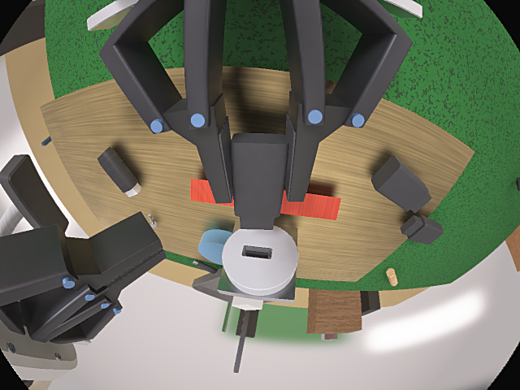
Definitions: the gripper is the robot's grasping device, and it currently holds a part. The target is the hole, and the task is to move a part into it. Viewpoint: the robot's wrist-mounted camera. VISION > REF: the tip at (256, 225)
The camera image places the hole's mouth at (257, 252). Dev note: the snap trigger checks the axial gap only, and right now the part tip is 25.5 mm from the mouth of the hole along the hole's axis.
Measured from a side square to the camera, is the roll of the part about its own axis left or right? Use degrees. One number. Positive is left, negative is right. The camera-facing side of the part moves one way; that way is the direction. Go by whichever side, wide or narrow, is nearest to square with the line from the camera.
-1
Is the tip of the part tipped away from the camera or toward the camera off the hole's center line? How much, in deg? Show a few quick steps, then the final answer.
If it were straight, the part would be seen about 37° from end-on
It's seen about 43° from end-on
Its tail end leans 43 - 37 = 6° away from the camera, so its tip points toward the camera
Answer: Toward, 6 degrees
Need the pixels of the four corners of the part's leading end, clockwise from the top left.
(241, 220), (272, 221), (273, 230), (240, 229)
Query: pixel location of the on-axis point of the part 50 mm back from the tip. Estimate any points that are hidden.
(259, 140)
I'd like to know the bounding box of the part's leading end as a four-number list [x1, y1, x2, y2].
[240, 220, 273, 230]
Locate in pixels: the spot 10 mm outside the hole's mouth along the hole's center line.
(256, 244)
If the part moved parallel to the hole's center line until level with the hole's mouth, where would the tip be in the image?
(258, 247)
